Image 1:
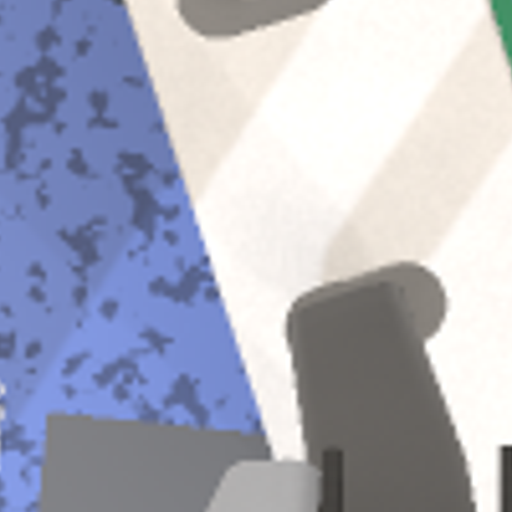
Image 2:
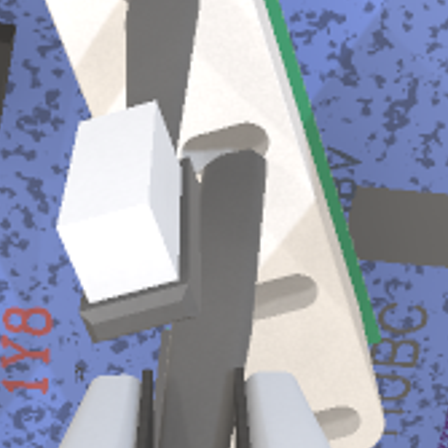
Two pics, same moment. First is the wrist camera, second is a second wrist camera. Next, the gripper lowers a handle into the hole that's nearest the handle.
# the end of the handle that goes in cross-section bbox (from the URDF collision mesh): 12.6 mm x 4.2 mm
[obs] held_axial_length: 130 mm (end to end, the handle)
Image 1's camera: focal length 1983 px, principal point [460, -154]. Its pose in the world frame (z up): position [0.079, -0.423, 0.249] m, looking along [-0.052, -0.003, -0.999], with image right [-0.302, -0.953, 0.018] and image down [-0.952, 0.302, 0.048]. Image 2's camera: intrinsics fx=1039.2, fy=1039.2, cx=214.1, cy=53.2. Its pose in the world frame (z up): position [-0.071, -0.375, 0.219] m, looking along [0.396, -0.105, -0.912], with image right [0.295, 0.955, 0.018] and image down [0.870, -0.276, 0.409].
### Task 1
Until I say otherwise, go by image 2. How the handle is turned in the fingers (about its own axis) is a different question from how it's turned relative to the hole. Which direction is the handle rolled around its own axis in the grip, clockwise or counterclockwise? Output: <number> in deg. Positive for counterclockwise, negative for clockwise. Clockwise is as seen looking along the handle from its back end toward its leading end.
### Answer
+15.5

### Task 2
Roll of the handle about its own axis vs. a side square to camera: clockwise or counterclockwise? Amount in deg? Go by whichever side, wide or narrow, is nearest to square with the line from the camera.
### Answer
Counterclockwise, 22.8 deg

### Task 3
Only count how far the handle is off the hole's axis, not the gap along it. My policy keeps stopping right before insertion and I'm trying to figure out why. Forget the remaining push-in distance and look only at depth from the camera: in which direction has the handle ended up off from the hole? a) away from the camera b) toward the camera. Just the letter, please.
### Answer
a
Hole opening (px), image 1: [365, 316]
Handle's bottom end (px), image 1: [344, 304]
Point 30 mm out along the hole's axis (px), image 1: [355, 412]
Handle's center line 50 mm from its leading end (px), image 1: [388, 477]
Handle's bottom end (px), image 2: [236, 157]
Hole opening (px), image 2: [225, 149]
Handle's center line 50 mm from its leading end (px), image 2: [211, 325]
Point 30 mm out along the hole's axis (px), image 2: [229, 238]
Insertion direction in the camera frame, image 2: [-0.02, -0.41, 0.91]
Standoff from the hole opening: 0.6 mm
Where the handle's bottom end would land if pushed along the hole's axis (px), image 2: [236, 155]
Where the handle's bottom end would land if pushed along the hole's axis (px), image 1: [344, 302]

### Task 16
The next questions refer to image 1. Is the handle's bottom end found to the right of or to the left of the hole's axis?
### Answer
Left

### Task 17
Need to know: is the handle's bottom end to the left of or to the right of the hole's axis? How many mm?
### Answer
Left, 2.4 mm

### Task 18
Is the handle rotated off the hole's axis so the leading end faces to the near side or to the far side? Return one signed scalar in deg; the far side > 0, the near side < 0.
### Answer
+1.0
